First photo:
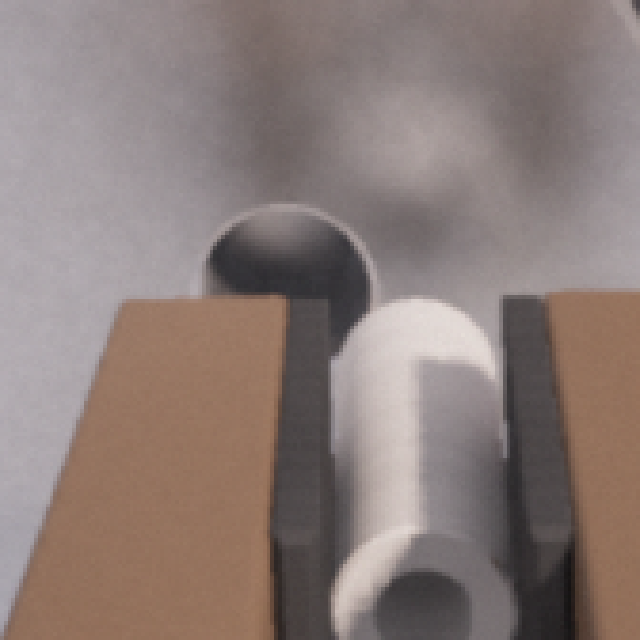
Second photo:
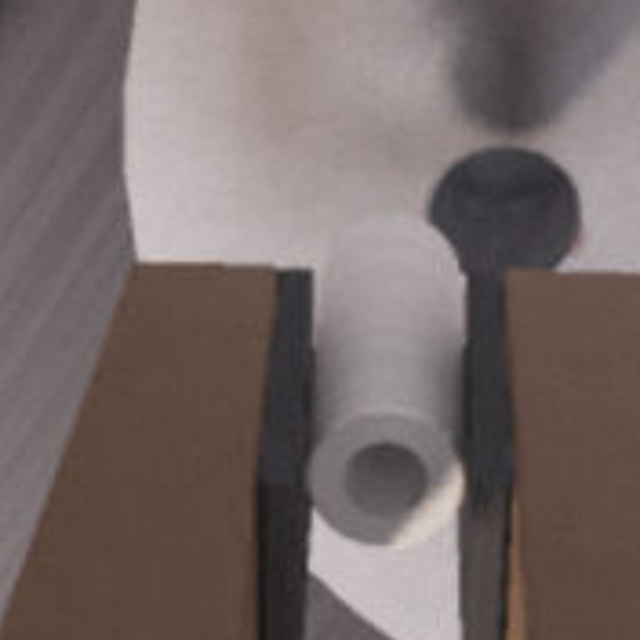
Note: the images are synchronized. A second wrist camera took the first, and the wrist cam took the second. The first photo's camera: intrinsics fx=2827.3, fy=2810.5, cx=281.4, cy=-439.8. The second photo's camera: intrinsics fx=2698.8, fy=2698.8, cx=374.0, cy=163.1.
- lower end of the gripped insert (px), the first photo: (416, 374)
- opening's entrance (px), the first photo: (285, 294)
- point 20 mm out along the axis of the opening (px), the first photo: (269, 472)
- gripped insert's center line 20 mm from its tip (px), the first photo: (423, 580)
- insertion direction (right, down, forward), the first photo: [0.03, -0.14, 0.99]
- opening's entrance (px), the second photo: (506, 219)
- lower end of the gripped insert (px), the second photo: (390, 277)
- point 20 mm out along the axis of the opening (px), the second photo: (518, 375)
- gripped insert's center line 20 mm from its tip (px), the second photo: (386, 450)
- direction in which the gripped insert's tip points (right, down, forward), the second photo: [0.01, -0.38, 0.93]
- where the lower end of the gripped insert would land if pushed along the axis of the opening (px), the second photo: (391, 211)
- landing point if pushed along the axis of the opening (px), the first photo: (414, 298)

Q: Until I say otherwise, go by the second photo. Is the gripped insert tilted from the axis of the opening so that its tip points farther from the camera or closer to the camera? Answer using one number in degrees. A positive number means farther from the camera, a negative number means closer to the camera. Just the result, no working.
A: 0.0

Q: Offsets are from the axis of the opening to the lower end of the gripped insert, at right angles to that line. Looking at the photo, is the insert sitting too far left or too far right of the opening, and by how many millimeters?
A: Too far left, 7 mm

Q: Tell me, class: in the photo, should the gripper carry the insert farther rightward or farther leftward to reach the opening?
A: It should carry it farther rightward.

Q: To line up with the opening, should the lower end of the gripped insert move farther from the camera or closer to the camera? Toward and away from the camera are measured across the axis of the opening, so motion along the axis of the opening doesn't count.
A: farther

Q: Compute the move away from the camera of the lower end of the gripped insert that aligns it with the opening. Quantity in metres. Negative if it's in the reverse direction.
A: 0.001
